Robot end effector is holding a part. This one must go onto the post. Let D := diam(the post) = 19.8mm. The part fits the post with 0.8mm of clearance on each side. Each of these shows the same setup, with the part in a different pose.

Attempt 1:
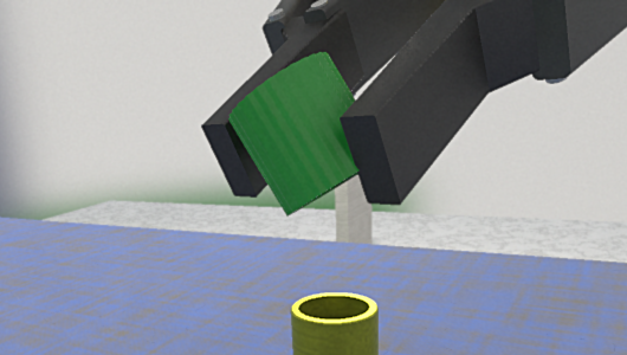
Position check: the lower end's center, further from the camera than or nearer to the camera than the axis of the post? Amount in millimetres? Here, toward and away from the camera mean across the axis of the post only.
2 mm further
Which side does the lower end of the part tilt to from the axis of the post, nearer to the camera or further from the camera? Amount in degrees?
11.5° nearer
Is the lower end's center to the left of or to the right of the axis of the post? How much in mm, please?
1 mm right
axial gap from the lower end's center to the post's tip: 27 mm

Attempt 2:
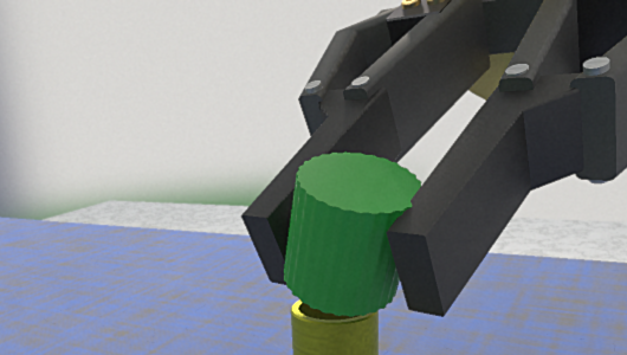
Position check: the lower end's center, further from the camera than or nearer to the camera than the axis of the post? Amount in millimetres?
1 mm nearer
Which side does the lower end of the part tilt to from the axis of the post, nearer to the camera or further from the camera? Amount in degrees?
18.8° further
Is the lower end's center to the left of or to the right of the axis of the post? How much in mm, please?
1 mm right
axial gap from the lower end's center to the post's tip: 7 mm

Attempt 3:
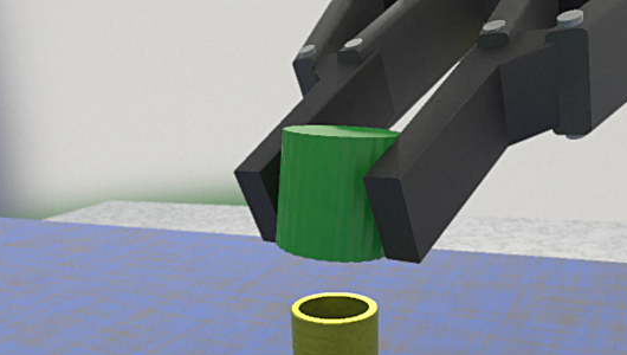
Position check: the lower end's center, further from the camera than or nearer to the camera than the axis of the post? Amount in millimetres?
0 mm
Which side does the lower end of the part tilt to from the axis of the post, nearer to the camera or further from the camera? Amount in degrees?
0.3° further
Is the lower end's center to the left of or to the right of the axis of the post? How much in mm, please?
0 mm
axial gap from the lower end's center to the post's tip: 14 mm

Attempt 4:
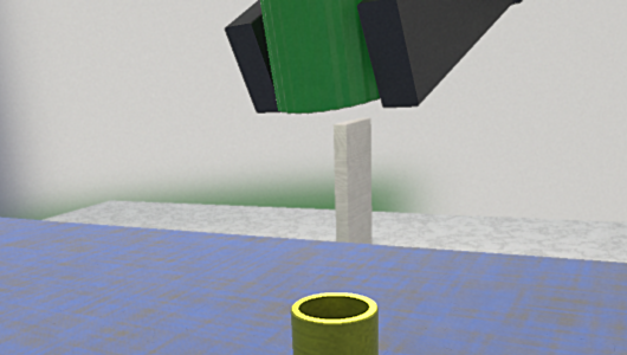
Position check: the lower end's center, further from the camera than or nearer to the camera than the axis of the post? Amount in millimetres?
3 mm further
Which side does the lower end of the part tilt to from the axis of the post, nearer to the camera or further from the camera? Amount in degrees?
8.5° further
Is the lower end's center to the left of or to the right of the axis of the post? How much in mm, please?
2 mm right
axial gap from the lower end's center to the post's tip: 46 mm

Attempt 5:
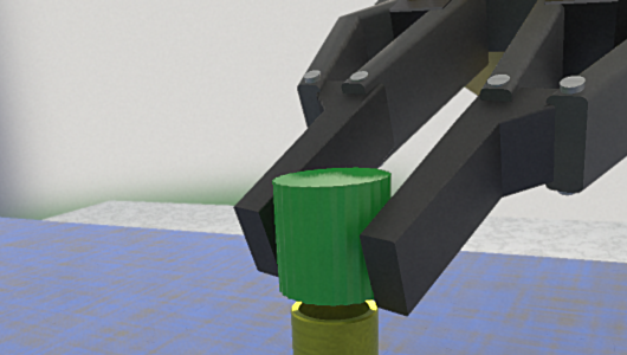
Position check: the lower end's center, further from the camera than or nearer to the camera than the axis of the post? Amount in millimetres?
0 mm
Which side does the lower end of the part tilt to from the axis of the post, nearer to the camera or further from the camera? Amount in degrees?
0.1° nearer
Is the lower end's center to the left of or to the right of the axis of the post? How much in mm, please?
0 mm
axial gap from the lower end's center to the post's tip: 5 mm

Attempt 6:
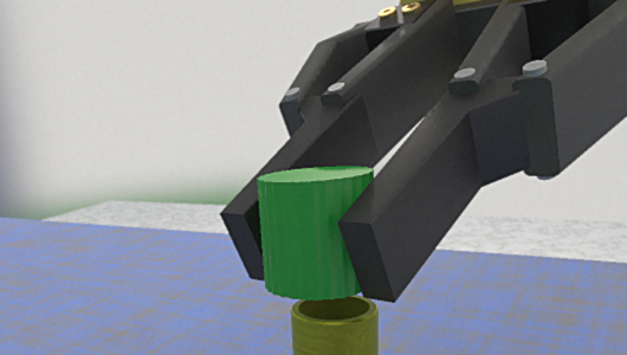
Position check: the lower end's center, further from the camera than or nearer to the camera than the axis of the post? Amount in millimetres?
1 mm further
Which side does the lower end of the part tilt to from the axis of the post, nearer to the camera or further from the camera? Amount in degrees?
1.8° nearer
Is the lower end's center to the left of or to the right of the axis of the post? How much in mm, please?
3 mm left
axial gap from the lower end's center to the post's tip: 6 mm

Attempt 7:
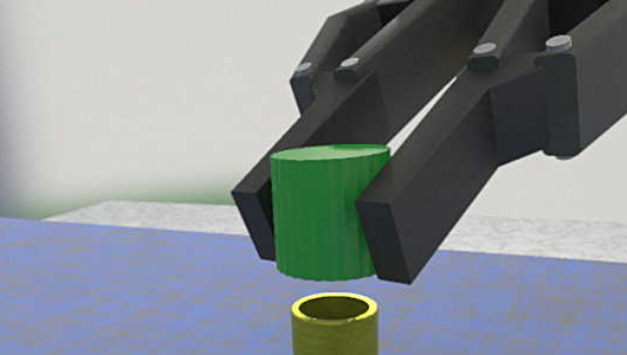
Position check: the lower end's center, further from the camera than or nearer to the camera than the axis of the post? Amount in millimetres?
0 mm
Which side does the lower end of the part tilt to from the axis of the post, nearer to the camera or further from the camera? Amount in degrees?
0.0°
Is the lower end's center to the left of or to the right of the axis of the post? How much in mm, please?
0 mm
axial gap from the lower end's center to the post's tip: 10 mm

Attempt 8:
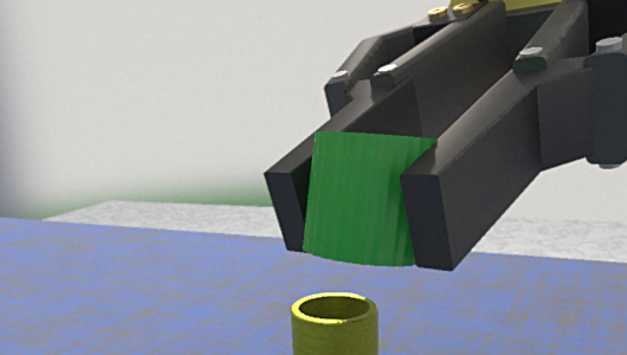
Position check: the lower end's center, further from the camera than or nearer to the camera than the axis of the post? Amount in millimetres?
4 mm nearer
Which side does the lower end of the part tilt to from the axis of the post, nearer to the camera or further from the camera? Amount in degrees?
6.5° nearer
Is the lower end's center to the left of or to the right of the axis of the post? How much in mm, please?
6 mm right
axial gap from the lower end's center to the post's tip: 13 mm
